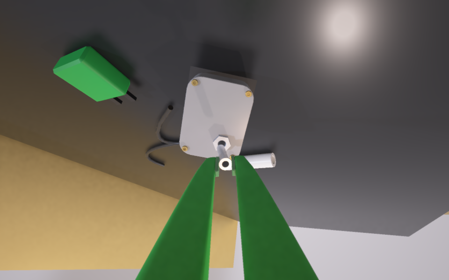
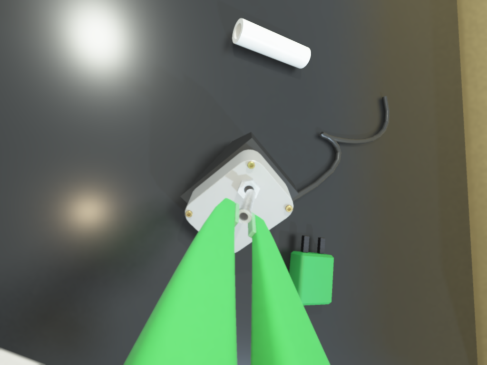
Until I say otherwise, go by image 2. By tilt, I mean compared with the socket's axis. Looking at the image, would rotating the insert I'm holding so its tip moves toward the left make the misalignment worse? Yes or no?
No

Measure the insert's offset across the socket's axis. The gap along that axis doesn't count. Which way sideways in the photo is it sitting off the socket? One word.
right

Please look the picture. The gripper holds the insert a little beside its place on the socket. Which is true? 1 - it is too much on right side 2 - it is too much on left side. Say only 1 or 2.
1
